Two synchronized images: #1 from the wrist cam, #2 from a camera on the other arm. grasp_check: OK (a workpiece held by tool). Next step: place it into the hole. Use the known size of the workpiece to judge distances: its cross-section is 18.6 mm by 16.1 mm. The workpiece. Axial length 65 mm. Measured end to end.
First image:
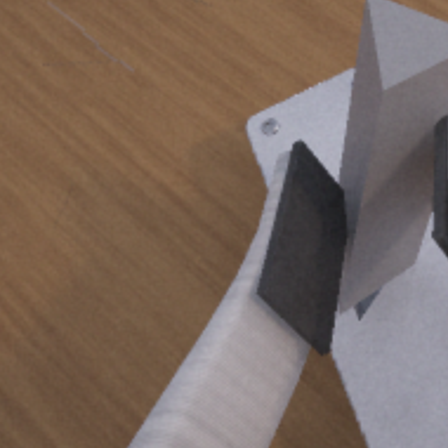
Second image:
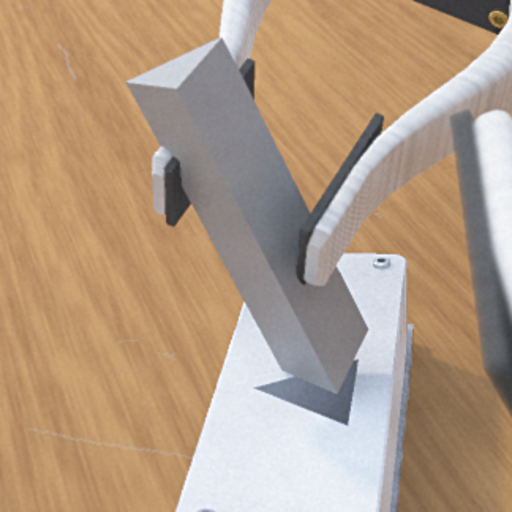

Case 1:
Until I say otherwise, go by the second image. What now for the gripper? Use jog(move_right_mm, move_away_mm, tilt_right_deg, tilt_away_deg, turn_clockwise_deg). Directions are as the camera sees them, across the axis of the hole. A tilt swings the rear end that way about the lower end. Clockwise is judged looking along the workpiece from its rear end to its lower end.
jog(-1.9, -2.8, 22, 0, -15)
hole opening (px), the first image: (367, 257)
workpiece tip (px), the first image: (362, 268)
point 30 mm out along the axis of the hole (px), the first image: (329, 204)
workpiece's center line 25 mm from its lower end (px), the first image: (377, 198)
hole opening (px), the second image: (319, 390)
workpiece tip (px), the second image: (329, 364)
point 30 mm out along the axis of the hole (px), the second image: (313, 248)
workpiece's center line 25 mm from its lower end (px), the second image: (273, 257)
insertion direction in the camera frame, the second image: [0.03, 0.92, 0.40]
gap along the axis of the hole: 3.8 mm
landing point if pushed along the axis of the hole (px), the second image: (329, 381)
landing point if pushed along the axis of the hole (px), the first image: (366, 273)
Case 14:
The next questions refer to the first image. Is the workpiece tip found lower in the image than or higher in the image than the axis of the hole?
lower
